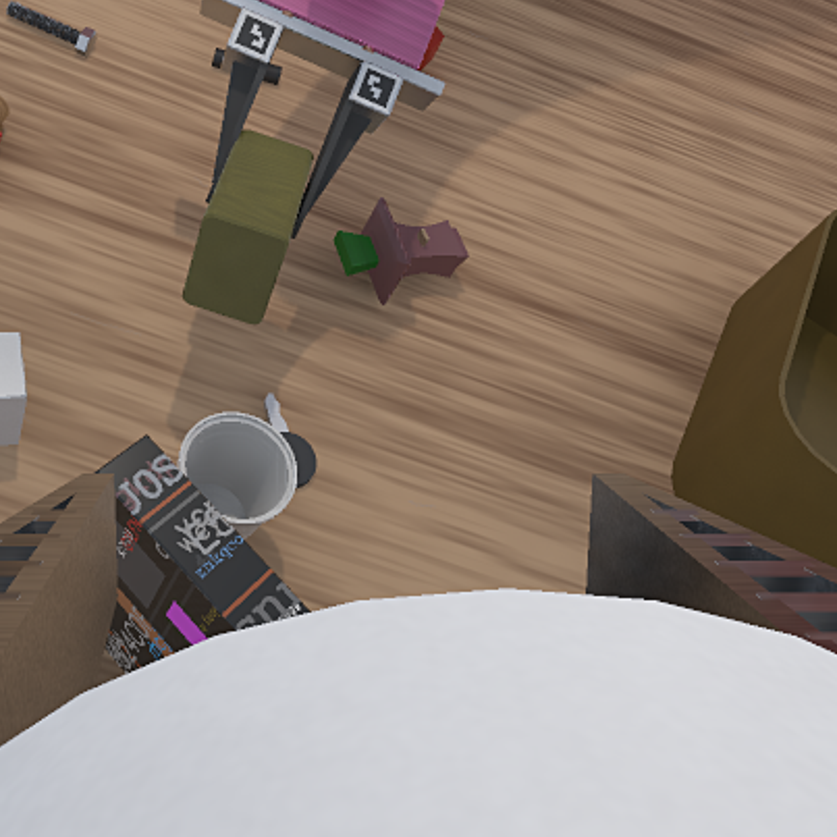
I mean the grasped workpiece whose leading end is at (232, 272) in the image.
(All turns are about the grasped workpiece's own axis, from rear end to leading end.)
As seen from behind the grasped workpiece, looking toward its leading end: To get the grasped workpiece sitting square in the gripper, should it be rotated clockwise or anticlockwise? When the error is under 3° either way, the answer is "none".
Anticlockwise
